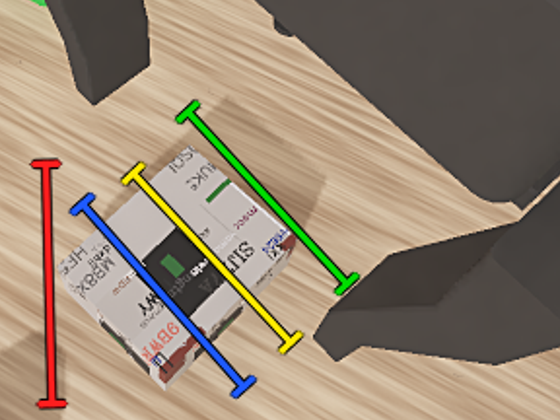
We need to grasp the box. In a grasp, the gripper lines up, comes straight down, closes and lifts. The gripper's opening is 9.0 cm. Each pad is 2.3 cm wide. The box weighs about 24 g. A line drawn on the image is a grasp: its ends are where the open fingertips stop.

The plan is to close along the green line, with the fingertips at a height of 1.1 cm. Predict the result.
A finger catches its edge, and pushes it aside.
